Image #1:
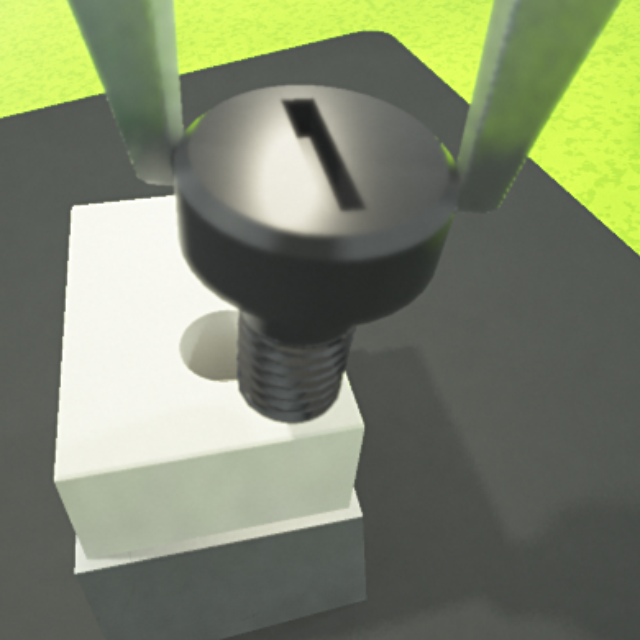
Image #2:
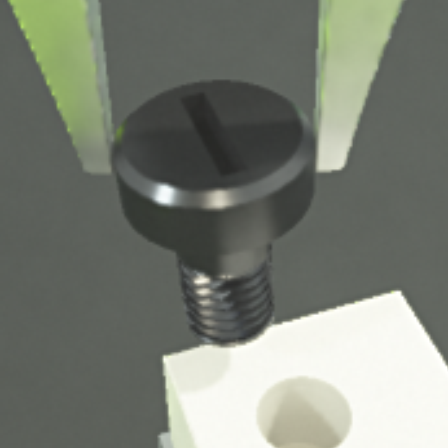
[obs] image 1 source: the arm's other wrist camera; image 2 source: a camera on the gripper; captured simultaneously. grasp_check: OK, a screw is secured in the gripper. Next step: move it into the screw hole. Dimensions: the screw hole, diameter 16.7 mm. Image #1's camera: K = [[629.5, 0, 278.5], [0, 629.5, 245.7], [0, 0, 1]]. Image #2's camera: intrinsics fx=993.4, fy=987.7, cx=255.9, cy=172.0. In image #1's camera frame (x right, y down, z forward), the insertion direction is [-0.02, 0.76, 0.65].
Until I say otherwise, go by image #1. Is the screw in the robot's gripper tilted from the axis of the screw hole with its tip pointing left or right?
Left
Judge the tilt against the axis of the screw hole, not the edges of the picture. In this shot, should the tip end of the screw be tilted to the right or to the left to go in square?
It should be tilted to the right.
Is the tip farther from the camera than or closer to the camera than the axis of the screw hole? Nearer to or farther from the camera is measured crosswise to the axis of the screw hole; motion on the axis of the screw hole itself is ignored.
Closer
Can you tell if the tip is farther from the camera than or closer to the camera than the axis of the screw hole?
Closer
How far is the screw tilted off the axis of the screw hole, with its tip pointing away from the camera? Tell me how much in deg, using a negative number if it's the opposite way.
2
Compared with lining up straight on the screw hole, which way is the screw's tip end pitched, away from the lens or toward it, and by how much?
Away from the lens, 2°
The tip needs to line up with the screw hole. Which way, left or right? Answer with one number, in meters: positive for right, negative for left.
-0.0101
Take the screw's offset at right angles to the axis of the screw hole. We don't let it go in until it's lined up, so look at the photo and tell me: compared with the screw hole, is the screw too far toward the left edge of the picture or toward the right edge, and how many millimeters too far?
Toward the right edge, 10.1 mm
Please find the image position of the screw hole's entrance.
(226, 343)
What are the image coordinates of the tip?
(288, 380)
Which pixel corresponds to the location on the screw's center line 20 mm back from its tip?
(301, 287)
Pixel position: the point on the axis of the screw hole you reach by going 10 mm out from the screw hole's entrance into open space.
(223, 304)
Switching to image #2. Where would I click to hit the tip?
(230, 315)
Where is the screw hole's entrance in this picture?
(304, 415)
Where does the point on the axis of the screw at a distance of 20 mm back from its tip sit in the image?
(222, 233)
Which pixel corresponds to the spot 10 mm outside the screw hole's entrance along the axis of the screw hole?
(306, 380)
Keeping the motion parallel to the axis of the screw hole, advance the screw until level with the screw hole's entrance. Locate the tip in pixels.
(231, 351)
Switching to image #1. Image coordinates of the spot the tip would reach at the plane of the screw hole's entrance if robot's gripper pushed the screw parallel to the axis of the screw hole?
(287, 419)
